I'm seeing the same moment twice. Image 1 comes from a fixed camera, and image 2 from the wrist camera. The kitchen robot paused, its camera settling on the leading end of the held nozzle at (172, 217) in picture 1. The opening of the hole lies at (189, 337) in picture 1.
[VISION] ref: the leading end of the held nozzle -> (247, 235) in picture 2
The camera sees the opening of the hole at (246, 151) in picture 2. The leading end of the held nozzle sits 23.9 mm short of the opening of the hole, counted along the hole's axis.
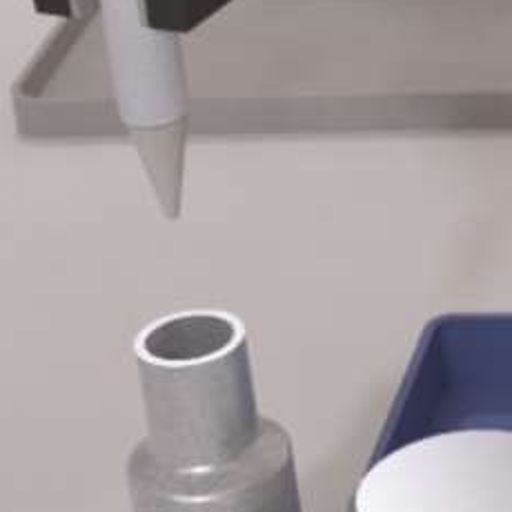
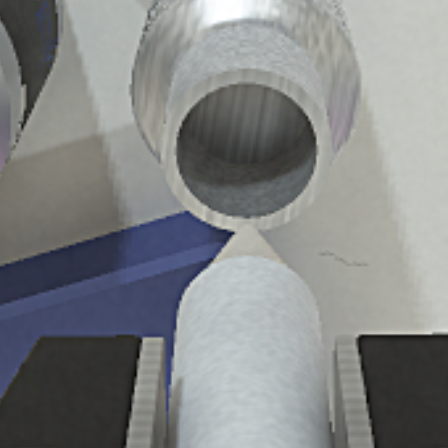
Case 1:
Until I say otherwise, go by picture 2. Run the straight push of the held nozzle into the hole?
Yes. It's lined up and straight, so push it straight in.
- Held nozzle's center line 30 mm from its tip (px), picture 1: (147, 62)
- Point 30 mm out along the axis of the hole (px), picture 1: (165, 188)
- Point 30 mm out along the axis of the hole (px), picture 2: (246, 249)
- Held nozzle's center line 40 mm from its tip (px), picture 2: (249, 432)
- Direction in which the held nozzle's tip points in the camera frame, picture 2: [0.00, -0.23, 0.97]
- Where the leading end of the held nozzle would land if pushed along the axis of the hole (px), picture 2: (246, 159)
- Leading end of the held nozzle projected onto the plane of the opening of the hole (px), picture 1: (192, 334)

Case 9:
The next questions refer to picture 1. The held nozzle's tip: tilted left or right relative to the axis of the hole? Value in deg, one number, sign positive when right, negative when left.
0
